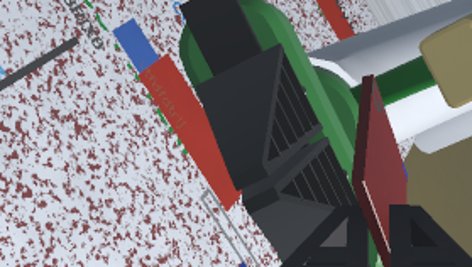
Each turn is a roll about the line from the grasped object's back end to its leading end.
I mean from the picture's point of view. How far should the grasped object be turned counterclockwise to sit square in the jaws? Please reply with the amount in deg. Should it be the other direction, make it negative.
-16
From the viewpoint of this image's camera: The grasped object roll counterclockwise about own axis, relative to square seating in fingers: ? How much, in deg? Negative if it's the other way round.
16
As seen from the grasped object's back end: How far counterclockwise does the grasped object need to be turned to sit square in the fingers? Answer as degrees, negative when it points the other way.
-16
